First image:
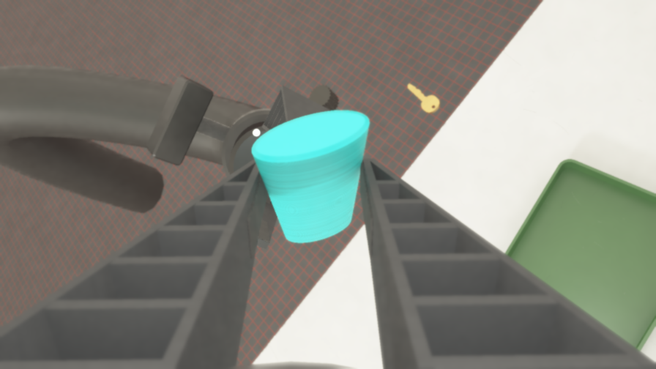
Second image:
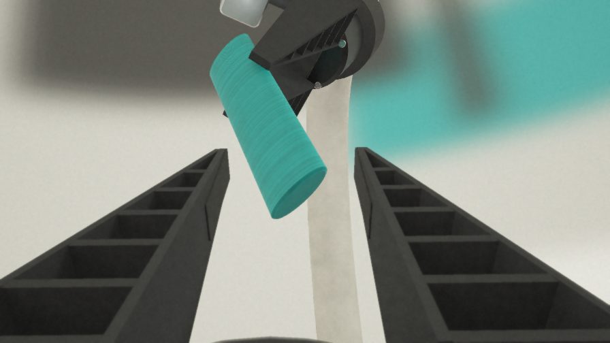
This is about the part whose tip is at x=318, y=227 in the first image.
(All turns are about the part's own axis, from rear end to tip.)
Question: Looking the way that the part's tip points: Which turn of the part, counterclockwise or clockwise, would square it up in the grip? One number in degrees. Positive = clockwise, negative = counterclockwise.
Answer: 16

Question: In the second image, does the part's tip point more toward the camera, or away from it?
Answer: Toward
